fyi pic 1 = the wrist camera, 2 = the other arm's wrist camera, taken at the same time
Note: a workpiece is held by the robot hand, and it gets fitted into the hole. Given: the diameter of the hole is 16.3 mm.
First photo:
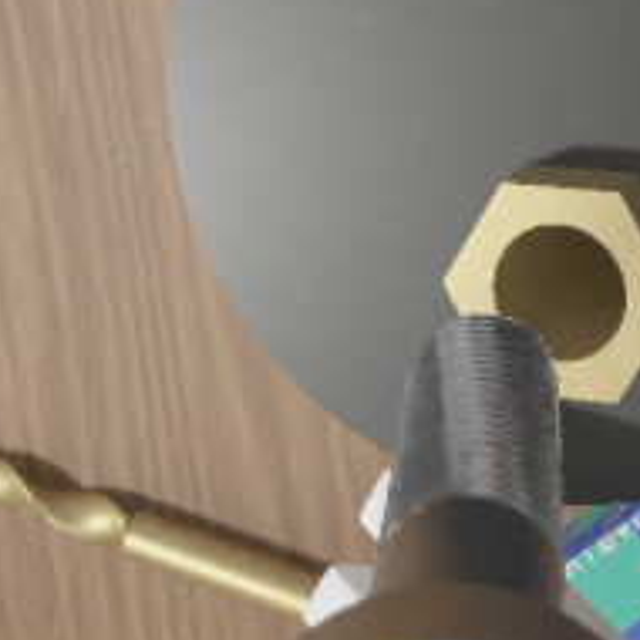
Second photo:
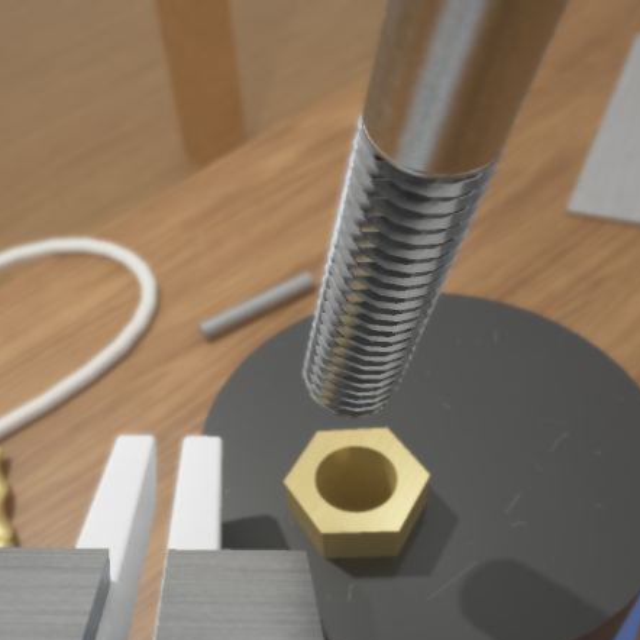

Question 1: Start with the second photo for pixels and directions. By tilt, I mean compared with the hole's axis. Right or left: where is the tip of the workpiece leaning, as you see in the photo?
left
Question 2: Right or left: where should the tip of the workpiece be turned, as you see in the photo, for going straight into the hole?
right
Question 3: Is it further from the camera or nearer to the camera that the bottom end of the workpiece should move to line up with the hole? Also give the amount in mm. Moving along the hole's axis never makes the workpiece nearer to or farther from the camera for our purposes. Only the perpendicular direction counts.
Further, 1 mm
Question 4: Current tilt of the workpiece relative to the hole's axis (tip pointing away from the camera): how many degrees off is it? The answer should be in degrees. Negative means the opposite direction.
12
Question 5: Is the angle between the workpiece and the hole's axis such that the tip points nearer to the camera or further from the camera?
Further
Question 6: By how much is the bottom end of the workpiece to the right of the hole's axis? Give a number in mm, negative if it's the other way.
-1
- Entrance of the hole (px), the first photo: [559, 292]
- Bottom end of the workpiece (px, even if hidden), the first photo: [484, 385]
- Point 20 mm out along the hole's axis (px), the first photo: [510, 346]
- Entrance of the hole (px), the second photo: [355, 478]
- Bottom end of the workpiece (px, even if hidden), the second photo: [349, 378]
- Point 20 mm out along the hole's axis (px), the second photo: [355, 412]
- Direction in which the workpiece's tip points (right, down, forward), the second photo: [-0.03, 0.44, 0.90]
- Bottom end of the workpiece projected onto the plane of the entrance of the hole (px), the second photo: [351, 480]
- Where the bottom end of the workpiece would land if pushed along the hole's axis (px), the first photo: [559, 301]
